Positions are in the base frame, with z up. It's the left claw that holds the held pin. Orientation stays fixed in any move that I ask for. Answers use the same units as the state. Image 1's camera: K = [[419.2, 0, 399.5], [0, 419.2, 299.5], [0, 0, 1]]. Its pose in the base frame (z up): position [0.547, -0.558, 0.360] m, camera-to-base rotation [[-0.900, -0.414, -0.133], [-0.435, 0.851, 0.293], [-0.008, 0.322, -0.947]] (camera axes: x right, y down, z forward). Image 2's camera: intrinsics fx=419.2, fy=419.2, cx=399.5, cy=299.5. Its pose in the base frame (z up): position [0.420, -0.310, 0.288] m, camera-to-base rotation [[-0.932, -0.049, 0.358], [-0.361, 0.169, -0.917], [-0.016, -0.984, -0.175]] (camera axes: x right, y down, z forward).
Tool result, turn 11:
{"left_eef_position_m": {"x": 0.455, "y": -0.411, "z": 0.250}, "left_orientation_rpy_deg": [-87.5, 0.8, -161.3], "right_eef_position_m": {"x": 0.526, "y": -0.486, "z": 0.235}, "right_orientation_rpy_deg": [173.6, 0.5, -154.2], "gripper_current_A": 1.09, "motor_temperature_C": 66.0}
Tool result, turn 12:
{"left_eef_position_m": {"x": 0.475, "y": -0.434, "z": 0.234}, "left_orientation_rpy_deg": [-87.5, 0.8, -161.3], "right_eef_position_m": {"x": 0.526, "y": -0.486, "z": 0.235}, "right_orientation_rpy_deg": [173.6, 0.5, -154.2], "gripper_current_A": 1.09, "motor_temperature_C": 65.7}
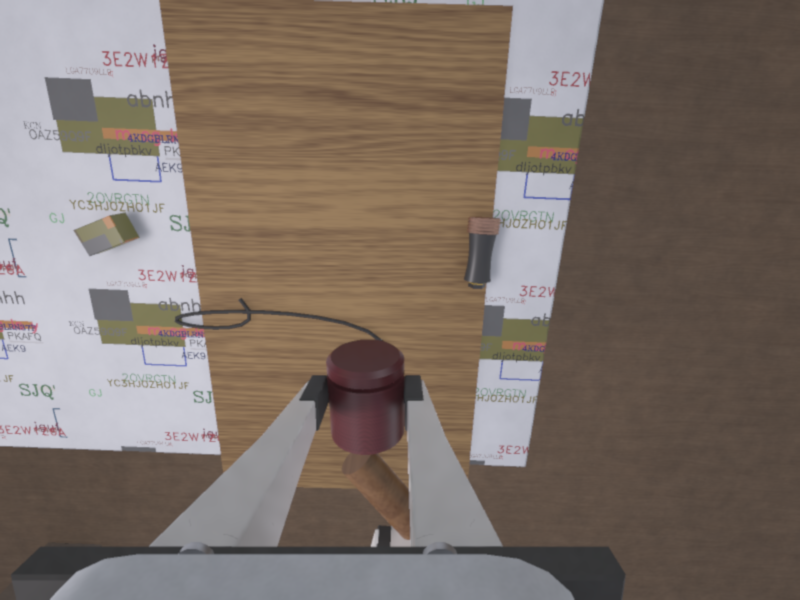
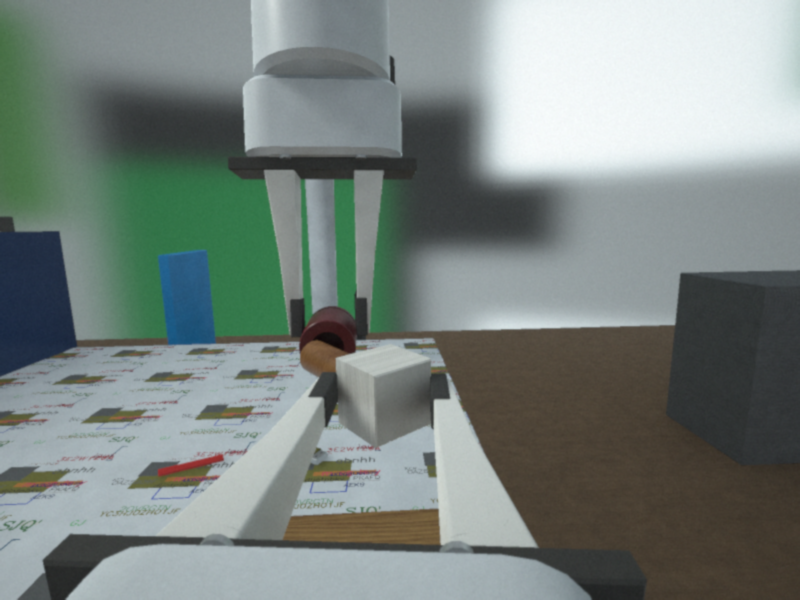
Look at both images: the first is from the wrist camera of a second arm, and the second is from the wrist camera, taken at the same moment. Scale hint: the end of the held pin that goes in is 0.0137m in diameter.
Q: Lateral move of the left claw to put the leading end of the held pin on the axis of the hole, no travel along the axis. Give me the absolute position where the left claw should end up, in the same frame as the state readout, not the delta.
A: {"x": 0.471, "y": -0.436, "z": 0.234}
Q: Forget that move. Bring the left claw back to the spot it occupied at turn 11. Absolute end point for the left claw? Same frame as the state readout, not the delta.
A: {"x": 0.455, "y": -0.411, "z": 0.250}
